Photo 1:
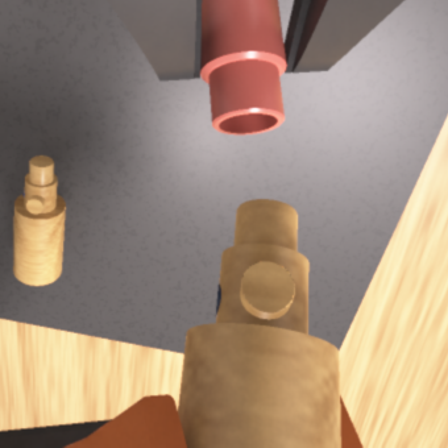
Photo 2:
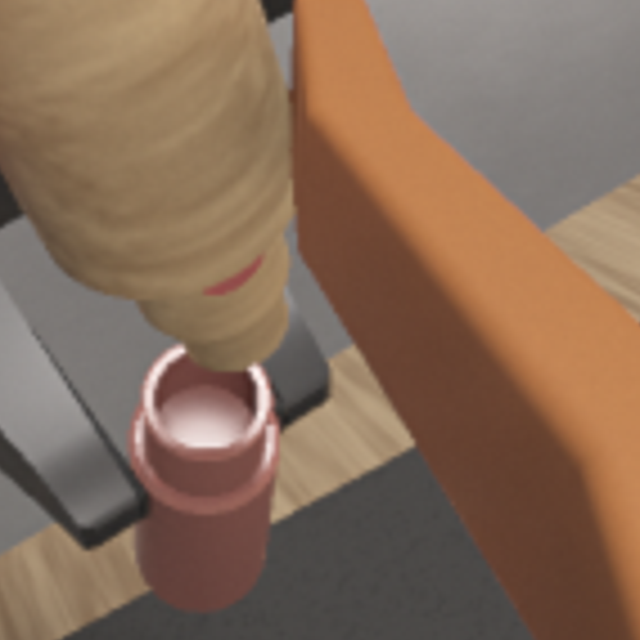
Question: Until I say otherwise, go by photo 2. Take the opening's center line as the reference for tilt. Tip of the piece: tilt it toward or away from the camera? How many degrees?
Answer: Away, 4°
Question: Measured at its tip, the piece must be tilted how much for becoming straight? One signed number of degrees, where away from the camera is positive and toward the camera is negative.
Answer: +4°
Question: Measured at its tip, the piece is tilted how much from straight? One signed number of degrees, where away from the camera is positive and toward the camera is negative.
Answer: -4°
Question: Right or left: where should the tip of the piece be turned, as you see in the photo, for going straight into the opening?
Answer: left
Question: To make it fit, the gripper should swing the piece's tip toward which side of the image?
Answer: Left
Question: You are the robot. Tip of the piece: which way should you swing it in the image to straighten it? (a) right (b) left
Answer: b
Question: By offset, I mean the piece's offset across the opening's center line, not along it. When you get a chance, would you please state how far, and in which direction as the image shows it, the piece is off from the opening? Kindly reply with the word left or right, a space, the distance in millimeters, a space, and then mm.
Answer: right 2.4 mm
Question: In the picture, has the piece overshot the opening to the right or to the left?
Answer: It has overshot to the right.
